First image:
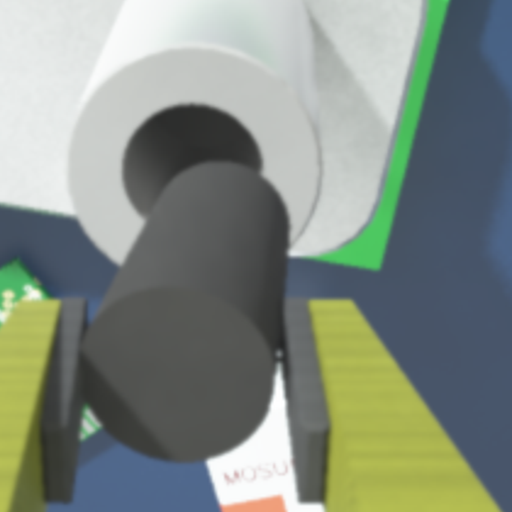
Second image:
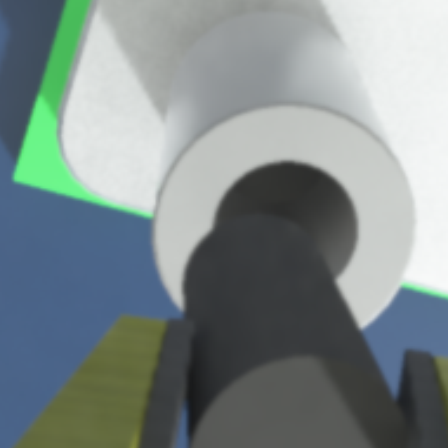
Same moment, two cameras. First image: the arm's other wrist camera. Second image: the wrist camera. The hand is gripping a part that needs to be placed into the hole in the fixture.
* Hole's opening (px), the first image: [192, 172]
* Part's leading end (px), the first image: [221, 227]
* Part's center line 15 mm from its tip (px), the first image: [200, 296]
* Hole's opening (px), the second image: [285, 231]
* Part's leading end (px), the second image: [254, 282]
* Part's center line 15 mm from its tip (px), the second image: [274, 361]
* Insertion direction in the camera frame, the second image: [-0.09, -0.16, 0.98]
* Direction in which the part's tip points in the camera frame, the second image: [-0.17, -0.17, 0.97]
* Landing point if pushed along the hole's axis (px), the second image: [250, 226]
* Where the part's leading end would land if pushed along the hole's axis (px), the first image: [227, 174]
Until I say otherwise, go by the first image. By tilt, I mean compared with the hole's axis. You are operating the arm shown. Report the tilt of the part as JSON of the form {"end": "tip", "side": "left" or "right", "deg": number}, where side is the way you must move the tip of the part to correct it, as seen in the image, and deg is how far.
{"end": "tip", "side": "left", "deg": 4}
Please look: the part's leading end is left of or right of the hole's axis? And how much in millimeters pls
3.5 mm right
